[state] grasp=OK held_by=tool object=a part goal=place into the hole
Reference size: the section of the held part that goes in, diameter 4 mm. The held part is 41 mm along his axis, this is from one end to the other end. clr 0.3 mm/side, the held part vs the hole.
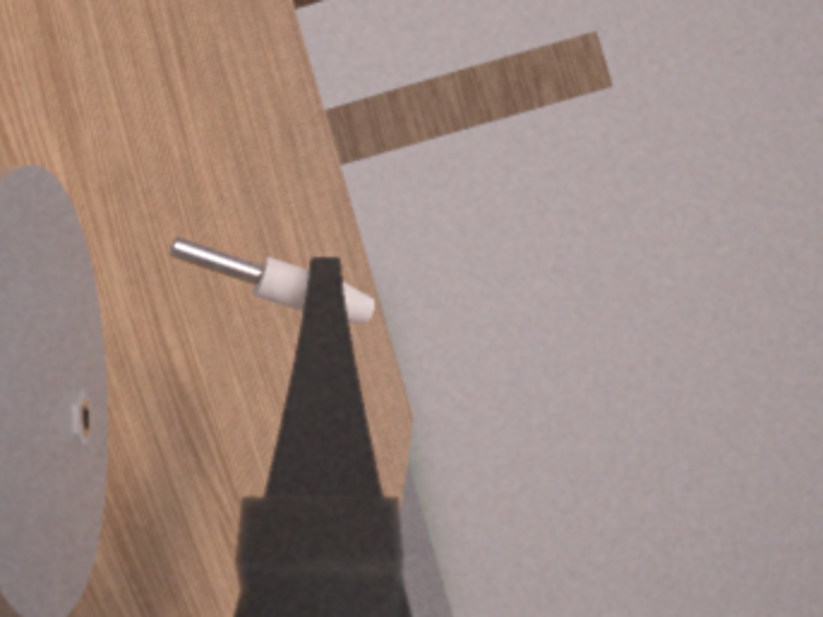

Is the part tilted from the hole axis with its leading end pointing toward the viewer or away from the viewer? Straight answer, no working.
Toward
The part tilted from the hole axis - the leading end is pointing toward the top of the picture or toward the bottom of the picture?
Up
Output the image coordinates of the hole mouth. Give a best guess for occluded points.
[85, 418]
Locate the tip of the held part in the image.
[171, 245]
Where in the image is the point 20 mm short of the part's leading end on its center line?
[270, 279]
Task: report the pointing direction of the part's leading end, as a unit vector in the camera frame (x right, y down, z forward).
[-0.92, -0.34, -0.21]
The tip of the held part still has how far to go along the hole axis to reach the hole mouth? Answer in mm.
17.8 mm
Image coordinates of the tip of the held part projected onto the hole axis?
[178, 417]
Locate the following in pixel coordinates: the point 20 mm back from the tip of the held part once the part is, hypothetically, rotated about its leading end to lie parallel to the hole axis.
[277, 240]
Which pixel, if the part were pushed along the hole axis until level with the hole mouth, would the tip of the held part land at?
[80, 249]
